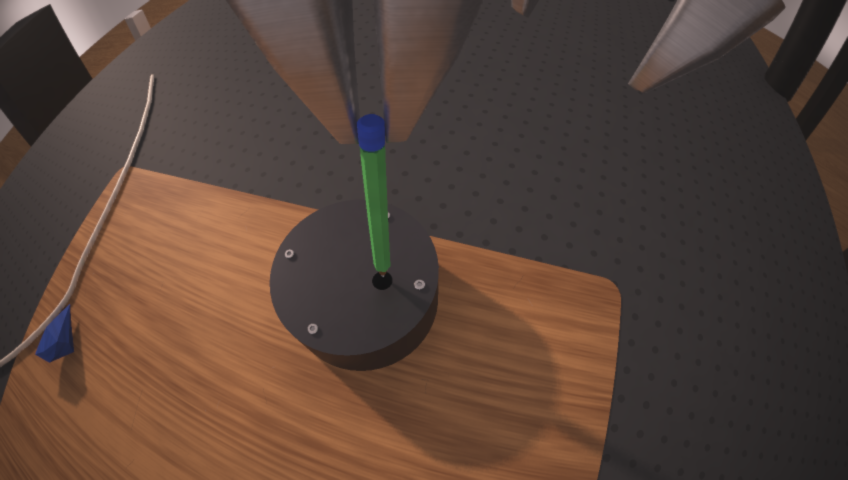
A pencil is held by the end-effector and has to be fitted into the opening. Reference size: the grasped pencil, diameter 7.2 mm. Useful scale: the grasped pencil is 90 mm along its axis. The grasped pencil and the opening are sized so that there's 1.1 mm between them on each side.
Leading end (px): (383, 276)
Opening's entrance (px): (382, 280)
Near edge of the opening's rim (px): (384, 289)
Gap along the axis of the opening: 1.4 mm
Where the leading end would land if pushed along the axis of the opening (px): (383, 277)

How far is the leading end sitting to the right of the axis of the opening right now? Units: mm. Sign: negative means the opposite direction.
0.9

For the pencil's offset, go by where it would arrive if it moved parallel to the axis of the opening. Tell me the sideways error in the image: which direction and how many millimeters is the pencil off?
Right, 0.9 mm
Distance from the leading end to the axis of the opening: 1.5 mm
